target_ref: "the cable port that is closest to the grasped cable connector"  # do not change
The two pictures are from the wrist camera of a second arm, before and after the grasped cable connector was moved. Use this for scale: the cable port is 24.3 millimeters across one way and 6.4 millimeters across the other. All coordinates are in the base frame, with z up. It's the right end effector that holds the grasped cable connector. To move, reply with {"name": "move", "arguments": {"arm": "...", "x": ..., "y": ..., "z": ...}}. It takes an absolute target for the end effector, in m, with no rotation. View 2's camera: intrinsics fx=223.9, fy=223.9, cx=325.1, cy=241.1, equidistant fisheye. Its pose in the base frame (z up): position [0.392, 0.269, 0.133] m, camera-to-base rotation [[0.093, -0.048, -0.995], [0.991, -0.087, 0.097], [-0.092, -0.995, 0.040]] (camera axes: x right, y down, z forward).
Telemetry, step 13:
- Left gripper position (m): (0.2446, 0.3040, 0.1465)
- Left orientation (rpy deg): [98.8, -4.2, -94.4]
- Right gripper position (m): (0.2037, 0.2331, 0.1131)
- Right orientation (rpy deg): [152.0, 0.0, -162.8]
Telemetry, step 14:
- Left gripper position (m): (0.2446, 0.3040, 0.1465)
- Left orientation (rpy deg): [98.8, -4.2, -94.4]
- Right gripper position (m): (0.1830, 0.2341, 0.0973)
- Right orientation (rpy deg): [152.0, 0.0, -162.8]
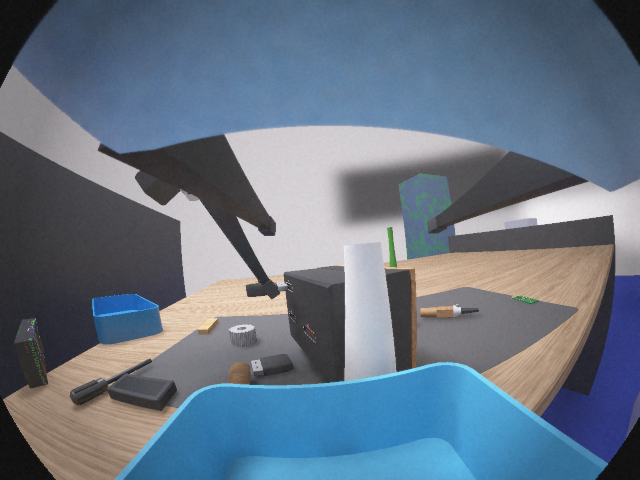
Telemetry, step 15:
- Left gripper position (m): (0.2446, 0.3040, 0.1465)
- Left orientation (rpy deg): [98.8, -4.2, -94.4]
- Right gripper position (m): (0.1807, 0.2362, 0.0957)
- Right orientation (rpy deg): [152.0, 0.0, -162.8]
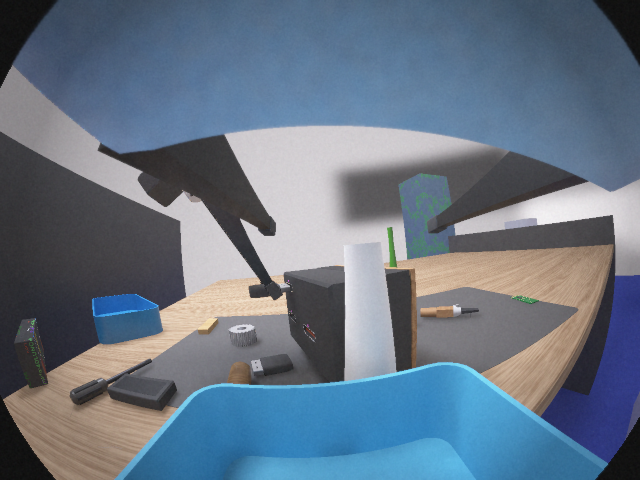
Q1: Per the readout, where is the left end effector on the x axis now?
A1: 0.2446 m
